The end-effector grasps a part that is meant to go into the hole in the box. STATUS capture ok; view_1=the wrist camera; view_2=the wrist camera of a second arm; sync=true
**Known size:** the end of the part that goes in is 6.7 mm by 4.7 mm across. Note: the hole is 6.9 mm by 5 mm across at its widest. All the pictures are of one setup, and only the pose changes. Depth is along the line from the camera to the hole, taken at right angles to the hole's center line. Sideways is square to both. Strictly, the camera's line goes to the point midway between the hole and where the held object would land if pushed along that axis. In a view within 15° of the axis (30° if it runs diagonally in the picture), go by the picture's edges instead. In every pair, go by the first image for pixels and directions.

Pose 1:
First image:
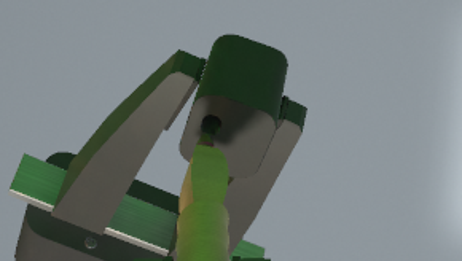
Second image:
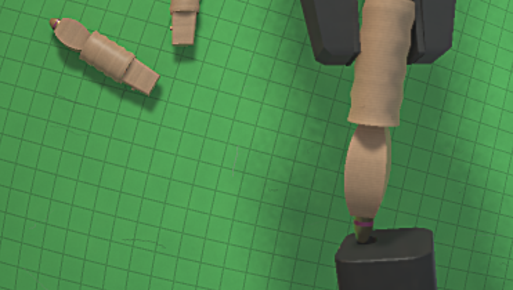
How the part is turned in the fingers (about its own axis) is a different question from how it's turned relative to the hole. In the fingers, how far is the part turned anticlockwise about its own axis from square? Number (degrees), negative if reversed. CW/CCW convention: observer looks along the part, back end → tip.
-24.7

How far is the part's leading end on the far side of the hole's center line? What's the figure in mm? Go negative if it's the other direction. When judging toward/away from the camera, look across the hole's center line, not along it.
4.1

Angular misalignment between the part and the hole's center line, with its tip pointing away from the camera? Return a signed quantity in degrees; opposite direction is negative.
-0.1
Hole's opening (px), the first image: (211, 125)
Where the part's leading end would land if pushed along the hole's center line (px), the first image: (205, 135)
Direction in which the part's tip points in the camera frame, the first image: [-0.15, -0.75, 0.64]

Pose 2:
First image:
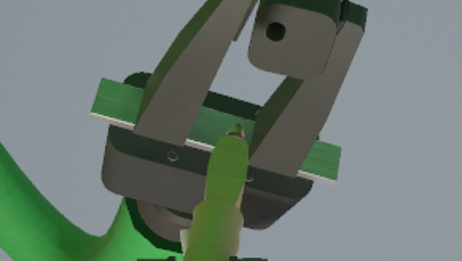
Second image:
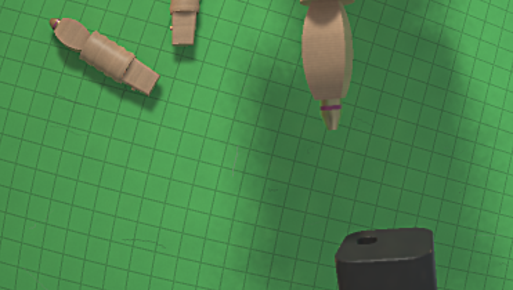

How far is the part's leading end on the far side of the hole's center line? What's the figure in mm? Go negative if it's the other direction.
9.3

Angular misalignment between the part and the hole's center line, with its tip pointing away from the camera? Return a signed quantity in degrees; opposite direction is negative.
0.0
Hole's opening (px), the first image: (275, 31)
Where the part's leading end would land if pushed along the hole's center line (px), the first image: (254, 52)
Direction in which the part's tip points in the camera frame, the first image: [0.04, -0.81, 0.58]
